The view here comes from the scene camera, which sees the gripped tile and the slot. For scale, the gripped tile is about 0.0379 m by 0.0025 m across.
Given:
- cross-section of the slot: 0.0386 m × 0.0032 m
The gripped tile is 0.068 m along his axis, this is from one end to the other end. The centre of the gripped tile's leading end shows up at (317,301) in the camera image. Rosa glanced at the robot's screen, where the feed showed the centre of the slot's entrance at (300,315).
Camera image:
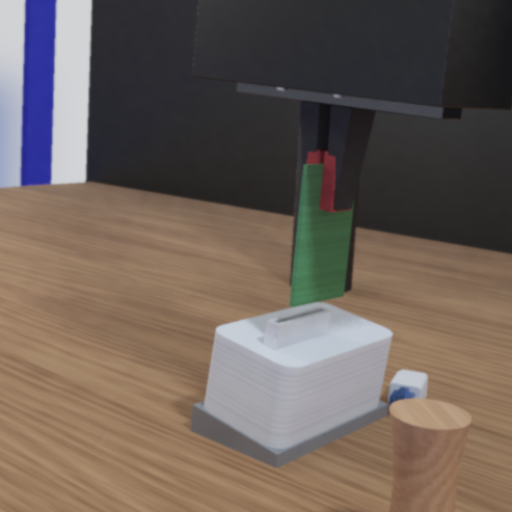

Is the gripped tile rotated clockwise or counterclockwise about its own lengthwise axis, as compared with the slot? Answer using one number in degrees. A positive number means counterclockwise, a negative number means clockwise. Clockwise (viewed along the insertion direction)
-4

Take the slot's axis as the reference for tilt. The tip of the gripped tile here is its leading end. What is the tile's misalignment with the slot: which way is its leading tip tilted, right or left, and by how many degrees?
Right, 4 degrees

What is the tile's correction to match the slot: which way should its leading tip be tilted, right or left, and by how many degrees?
Left, 4 degrees

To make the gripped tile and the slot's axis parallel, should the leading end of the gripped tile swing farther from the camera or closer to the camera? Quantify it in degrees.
3 degrees farther

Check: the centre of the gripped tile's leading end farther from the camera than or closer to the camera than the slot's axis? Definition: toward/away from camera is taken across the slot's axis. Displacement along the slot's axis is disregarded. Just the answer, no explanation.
closer

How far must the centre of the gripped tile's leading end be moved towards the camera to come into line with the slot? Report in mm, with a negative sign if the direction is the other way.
-4.2

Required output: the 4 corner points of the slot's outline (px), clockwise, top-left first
(273,320), (321,308), (325,310), (278,323)

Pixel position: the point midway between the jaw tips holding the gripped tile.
(327,207)

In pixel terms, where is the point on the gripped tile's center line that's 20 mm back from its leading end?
(321,261)

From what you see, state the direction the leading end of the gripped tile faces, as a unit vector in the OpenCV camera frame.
[-0.09, 0.99, 0.15]

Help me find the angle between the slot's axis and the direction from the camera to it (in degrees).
70

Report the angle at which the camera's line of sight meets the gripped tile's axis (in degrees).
74

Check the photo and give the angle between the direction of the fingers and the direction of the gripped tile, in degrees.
0

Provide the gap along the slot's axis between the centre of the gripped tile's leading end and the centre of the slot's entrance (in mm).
10.2

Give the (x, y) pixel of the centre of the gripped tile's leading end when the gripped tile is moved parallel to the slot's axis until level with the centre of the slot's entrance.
(313,321)

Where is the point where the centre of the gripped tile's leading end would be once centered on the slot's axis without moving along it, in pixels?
(303,295)
